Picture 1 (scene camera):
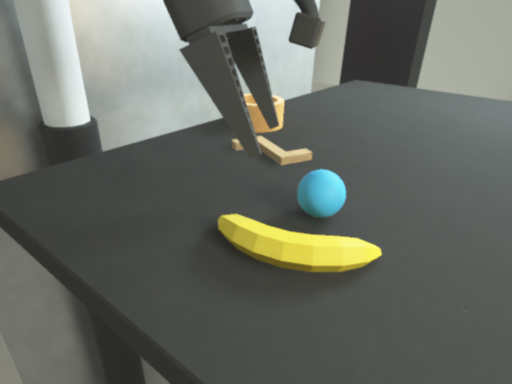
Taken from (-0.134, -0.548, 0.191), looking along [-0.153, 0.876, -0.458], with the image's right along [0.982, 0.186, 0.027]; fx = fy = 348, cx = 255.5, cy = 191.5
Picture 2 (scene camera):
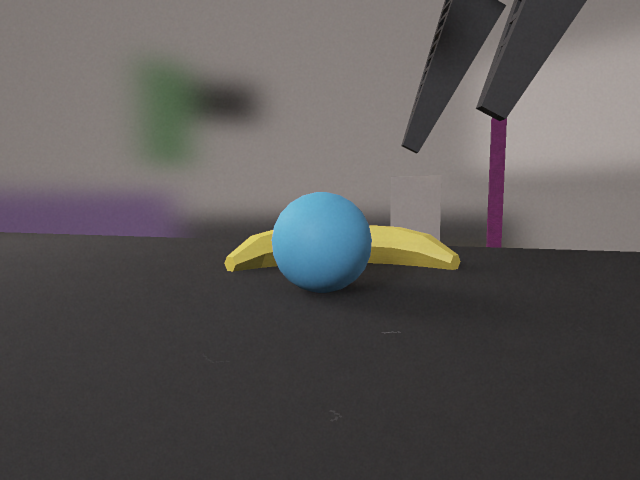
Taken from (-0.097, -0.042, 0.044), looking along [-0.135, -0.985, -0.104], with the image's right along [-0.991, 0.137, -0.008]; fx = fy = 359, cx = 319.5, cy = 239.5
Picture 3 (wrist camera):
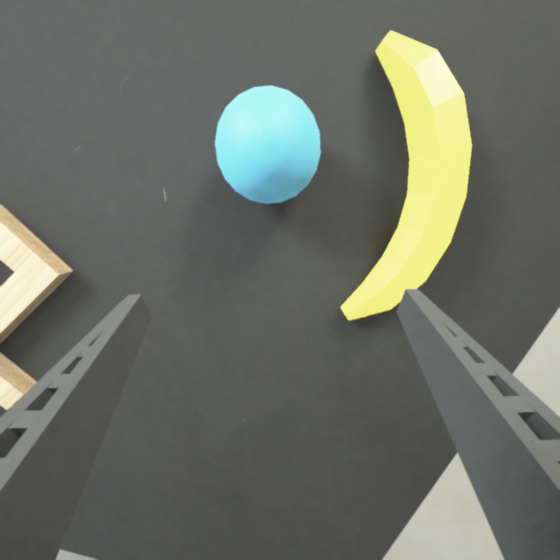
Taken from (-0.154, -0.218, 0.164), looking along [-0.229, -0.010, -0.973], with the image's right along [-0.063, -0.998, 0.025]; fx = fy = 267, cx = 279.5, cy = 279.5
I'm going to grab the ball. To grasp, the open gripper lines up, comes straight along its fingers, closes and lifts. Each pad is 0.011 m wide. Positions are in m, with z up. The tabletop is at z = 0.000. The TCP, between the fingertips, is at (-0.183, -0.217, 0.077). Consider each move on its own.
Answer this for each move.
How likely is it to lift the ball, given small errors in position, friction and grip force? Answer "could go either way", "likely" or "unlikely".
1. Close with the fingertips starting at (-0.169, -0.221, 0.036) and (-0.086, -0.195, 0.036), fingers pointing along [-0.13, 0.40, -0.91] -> could go either way
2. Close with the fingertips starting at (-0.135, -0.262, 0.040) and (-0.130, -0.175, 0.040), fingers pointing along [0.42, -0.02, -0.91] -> unlikely
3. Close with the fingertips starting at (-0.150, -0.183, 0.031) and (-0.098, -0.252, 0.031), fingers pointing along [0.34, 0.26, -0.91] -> likely
